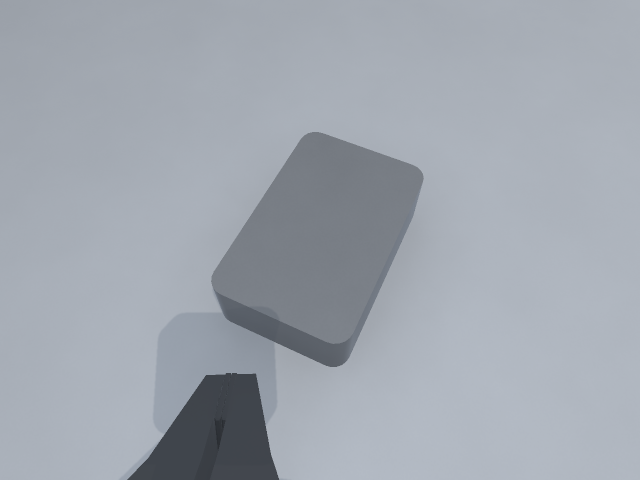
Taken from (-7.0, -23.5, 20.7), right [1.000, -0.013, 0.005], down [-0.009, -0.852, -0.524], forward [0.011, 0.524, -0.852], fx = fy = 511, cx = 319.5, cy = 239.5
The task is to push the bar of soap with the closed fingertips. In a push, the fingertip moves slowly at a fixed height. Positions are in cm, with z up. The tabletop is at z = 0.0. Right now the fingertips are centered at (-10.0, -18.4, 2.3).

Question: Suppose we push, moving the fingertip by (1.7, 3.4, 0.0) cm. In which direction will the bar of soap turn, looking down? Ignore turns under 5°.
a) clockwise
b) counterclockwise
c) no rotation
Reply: c
